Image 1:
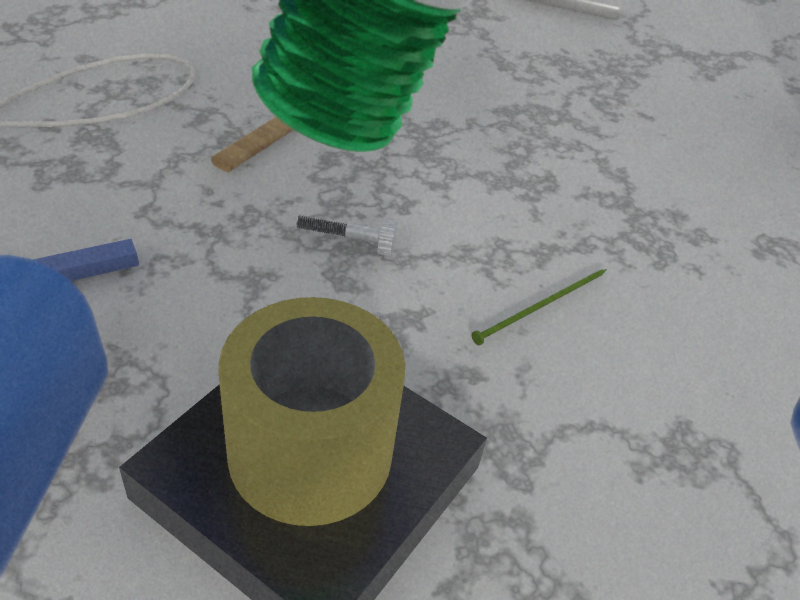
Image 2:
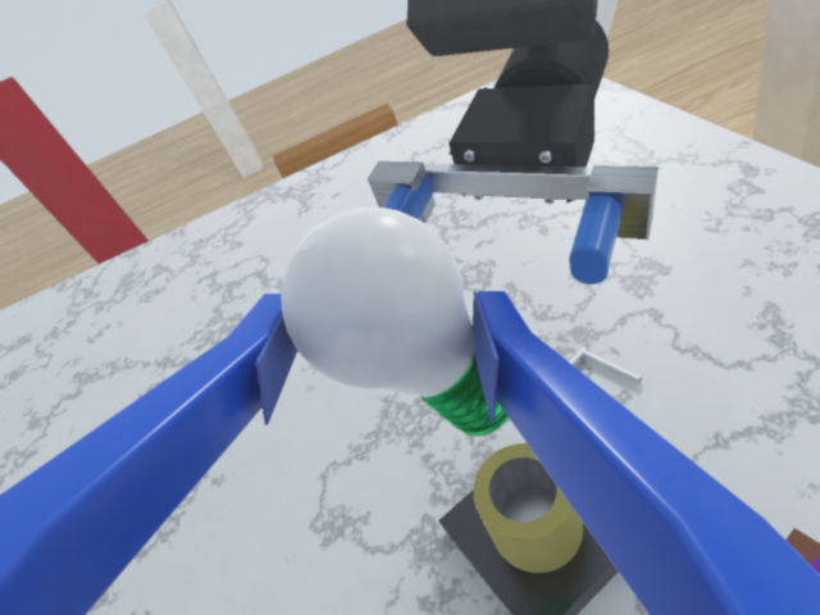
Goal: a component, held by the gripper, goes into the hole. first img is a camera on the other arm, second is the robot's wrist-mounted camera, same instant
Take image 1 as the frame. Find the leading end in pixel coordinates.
(323, 107)

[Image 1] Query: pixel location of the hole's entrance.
(313, 361)

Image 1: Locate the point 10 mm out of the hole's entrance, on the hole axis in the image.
(314, 330)

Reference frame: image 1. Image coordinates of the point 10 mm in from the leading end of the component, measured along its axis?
(347, 54)

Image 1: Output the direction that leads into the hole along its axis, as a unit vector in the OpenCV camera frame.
[-0.10, 0.70, 0.70]

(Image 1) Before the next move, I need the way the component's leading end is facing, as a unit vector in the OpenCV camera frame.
[-0.43, 0.69, 0.58]

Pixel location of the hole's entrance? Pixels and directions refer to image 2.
(522, 488)

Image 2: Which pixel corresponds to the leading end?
(486, 402)

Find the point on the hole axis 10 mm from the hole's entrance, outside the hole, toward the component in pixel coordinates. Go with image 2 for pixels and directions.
(517, 476)

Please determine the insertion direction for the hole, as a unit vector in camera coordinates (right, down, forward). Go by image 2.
[0.31, 0.70, 0.65]

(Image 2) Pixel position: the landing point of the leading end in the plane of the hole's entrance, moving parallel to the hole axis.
(520, 491)

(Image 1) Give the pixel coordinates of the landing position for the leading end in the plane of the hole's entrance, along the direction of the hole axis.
(315, 356)

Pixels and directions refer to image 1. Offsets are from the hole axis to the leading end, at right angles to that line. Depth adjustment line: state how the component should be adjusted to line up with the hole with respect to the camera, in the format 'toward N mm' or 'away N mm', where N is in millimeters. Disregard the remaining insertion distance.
toward 1.4 mm

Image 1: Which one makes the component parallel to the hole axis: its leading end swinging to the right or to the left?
right

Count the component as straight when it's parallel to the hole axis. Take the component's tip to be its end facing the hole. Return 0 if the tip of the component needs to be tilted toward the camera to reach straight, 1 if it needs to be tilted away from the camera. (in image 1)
1

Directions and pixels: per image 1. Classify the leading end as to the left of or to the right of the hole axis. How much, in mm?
right, 0.5 mm

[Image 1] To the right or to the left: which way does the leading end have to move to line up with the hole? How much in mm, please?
left, 0.5 mm
